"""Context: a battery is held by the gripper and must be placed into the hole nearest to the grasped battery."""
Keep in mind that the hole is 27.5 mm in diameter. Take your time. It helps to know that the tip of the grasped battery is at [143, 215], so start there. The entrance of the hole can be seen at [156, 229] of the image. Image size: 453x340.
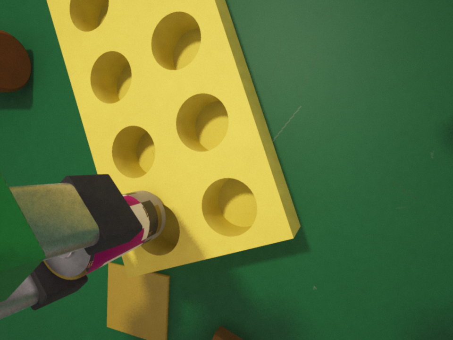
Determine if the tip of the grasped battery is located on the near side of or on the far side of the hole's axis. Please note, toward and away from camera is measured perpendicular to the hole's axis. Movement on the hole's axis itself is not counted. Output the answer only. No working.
Far side
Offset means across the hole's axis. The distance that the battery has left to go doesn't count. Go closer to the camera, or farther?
Closer.
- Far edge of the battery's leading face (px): [123, 222]
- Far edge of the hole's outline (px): [135, 236]
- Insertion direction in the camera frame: [0.36, -0.05, 0.93]
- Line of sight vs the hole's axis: 36 deg
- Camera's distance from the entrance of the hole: 16.2 cm
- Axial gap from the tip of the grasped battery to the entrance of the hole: 2.2 mm
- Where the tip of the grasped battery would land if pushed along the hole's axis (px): [146, 214]
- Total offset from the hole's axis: 9.3 mm
